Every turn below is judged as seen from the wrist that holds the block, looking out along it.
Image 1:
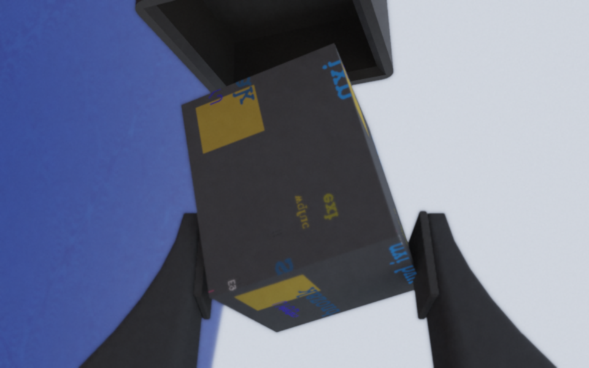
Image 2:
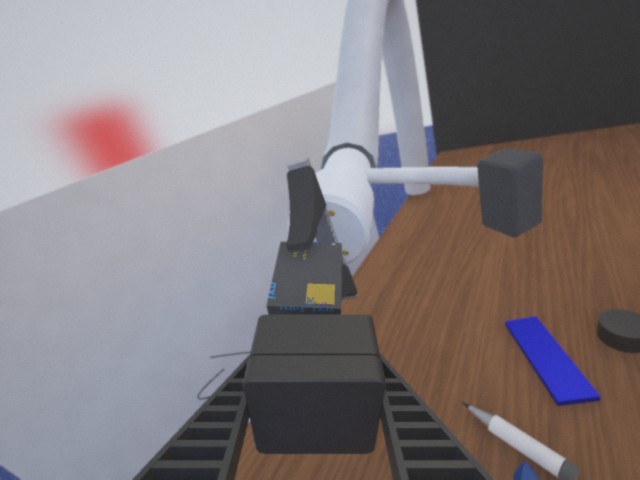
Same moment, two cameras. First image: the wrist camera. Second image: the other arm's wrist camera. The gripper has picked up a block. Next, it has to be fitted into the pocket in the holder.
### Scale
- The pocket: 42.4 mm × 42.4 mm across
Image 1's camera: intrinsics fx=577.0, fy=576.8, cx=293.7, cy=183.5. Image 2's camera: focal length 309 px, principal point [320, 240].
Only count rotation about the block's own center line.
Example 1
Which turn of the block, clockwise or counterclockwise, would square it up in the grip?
Clockwise
